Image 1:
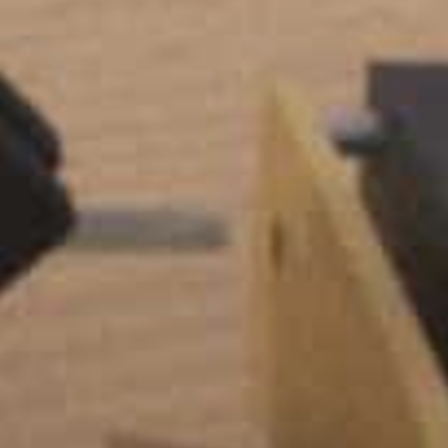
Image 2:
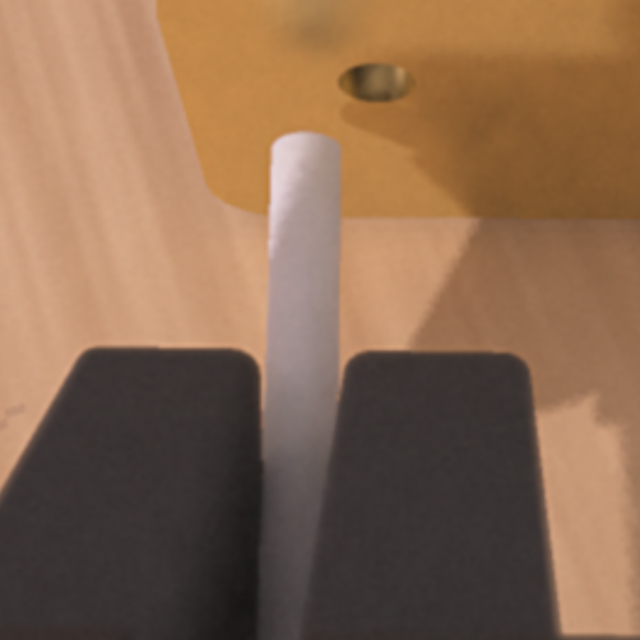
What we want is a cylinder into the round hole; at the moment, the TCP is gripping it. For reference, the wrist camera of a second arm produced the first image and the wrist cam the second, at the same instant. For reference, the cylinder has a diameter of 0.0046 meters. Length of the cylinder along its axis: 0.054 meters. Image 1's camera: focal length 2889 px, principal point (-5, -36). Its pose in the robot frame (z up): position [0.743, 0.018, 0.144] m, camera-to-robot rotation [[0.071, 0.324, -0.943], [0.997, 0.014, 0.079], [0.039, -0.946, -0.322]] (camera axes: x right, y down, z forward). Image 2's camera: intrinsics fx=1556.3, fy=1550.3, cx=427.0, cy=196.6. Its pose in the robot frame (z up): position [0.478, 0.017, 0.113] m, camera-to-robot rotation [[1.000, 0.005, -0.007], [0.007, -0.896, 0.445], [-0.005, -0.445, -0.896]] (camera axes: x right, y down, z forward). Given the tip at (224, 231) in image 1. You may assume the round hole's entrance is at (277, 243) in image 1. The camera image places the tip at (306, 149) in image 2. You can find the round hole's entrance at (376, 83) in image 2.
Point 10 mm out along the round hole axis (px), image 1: (180, 243)
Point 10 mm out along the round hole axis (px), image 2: (373, 215)
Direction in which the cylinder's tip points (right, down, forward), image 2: [-0.02, -0.89, 0.46]
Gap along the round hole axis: 4.8 mm
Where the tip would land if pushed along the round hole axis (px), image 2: (309, 88)
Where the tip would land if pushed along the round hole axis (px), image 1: (269, 231)

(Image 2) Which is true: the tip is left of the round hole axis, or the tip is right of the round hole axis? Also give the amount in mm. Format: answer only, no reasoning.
Left, 4.5 mm

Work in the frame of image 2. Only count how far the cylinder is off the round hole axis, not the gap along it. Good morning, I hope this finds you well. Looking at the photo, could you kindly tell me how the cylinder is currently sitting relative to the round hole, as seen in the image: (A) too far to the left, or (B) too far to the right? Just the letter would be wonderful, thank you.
A

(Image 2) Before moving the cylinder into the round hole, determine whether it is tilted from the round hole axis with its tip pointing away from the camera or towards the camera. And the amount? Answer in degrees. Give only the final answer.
Away, 1°

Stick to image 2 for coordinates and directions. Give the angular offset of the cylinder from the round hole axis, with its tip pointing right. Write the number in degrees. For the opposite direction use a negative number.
-1

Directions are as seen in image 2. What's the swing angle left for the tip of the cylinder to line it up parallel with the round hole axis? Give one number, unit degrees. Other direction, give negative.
-1

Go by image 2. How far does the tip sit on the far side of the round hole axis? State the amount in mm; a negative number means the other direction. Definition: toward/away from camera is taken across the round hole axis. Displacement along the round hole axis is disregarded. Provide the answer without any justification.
1.0

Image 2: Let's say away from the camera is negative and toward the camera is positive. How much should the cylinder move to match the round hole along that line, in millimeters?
+1.0 mm

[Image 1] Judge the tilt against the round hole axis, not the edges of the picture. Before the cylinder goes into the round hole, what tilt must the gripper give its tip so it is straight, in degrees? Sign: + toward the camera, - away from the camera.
+2°
